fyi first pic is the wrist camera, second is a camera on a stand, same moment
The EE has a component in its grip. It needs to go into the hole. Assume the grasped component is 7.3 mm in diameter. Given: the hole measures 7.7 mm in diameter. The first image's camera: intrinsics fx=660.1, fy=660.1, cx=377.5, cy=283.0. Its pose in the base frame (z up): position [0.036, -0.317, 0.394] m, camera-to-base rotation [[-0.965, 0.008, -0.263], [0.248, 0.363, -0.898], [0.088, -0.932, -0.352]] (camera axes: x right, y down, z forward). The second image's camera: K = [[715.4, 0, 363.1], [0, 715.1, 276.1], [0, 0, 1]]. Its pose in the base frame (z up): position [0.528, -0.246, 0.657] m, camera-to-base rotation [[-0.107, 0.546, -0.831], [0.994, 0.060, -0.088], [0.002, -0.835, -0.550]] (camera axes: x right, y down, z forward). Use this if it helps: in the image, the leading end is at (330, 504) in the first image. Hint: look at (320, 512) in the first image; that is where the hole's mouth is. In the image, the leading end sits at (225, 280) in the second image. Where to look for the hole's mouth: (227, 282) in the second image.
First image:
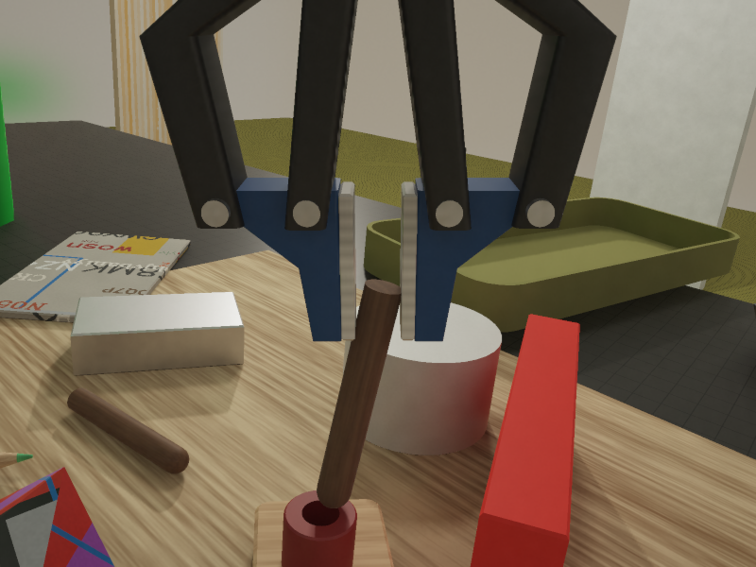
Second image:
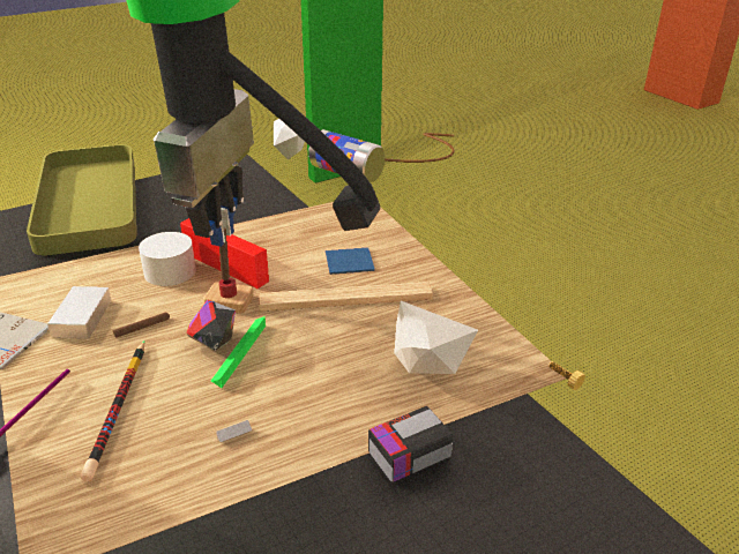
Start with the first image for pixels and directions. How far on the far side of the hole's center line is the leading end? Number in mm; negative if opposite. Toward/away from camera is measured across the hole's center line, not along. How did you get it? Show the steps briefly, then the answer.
The first image: leading end at (330, 504), hole at (320, 512)
The second image: leading end at (225, 280), hole at (227, 282)
Let g be the gap along the axis, d the offset away from the first image's camera, and s the offset to the right in the first image
s ≈ 1.9 mm
In the first image it looks 1.8 mm out along the axis: 0.77 g + 0.64 d - 0.01 s = 1.8
In the second image it looks -1.1 mm across the axis (right is positive): -0.85 d + 0.53 s = -1.1
Solving: g = 0.3 mm, d = 2.5 mm
=> 2.5

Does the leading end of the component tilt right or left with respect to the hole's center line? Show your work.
Leading end at (330, 504)
30 mm back along its center line: (361, 377)
If it were straight, that would be at (340, 377)
The difference has a component of 21.4 px right
At about 5.18 px/mm, that's 21.4 / 5.18 = 4.1 mm
Its top leans asin(4.1 / 30) = 8° that way, so its leading end points left
=> left

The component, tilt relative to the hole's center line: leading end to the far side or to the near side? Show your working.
If it were straight, the component would be seen about 51° from end-on
It's seen about 53° from end-on
Its top leans 53 - 51 = 2° to the far side, so its leading end points to the near side
=> near side
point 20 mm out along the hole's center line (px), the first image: (326, 429)
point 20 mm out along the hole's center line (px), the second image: (224, 263)
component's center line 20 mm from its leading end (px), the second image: (224, 259)
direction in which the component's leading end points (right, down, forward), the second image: [-0.02, 0.90, 0.43]
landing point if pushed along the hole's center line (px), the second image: (225, 280)
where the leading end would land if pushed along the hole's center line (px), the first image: (330, 505)

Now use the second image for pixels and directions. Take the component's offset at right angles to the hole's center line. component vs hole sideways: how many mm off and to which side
1.1 mm, left

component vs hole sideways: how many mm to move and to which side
1.1 mm, right
